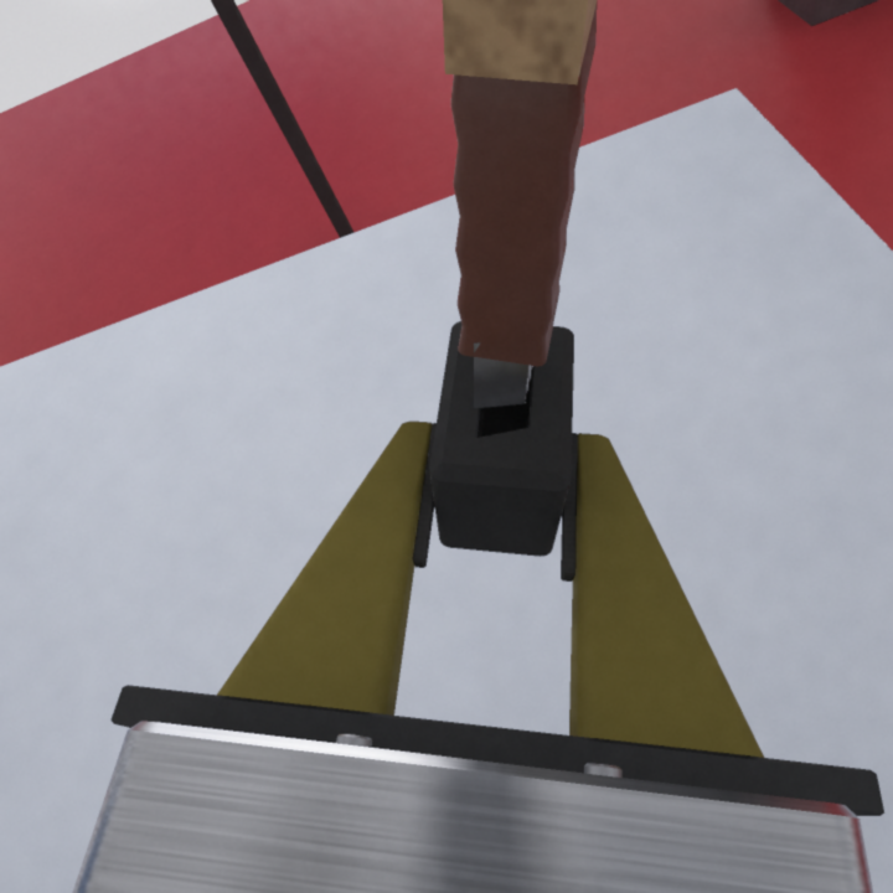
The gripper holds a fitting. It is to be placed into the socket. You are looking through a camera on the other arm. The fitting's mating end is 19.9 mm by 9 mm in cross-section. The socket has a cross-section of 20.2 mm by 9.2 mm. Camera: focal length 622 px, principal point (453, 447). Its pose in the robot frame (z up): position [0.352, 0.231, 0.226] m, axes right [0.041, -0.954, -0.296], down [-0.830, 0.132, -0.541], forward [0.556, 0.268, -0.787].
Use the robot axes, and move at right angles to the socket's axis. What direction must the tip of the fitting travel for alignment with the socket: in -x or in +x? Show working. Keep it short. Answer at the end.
Move right ≈ 0.1 mm, along [-0.05, -0.96, -0.27]
Move away from the camera ≈ -4.2 mm, along [1.00, -0.06, 0.03]
x: 0.1 × -0.05 + -4.2 × 1.0 = -4.2 mm
Answer: -x
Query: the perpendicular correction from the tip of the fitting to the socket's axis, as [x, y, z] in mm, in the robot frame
[-4.2, 0.2, -0.2]
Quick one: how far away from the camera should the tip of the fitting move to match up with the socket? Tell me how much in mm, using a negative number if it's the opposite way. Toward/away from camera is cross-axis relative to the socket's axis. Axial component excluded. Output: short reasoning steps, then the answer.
Tip at (507, 374), socket at (506, 394)
Gap along the axis ≈ 0.7 mm
Pushed straight in, it lands at (507, 376)
Its miss has a component of 17.5 px away from the camera
Scale that way ≈ 4.18 px/mm
Offset = 17.5 / 4.18 = 4.2 mm
Answer: -4.2
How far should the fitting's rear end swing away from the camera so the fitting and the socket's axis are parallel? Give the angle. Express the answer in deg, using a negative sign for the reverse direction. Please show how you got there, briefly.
Tip at (507, 374)
50 mm back along its center line: (524, 112)
If it were straight, that would be at (522, 125)
The difference has a component of 14.2 px away from the camera
At about 4.65 px/mm, that's 14.2 / 4.65 = 3.1 mm
Its rear end leans asin(3.1 / 50) = 4° that way, so its tip points towards the camera
Answer: -4
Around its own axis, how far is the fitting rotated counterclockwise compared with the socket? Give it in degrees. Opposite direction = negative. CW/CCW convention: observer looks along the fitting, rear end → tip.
-6
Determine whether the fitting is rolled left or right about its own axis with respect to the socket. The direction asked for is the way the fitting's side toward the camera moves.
left
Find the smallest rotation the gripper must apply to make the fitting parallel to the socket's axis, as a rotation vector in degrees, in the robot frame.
[0, -3, -1]
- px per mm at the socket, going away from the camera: 4.3
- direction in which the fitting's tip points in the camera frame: [0.03, 0.57, 0.82]
